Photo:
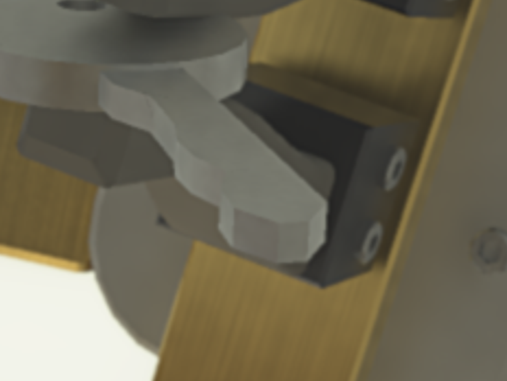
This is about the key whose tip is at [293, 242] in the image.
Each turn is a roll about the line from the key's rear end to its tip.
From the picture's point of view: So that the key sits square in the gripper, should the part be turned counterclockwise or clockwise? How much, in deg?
clockwise, 16 deg
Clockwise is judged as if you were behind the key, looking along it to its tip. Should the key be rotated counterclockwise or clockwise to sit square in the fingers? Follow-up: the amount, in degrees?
counterclockwise, 16 deg
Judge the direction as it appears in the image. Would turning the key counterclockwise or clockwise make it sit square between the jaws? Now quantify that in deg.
clockwise, 16 deg
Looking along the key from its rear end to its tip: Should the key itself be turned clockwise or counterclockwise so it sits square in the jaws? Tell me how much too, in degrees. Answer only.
counterclockwise, 16 deg
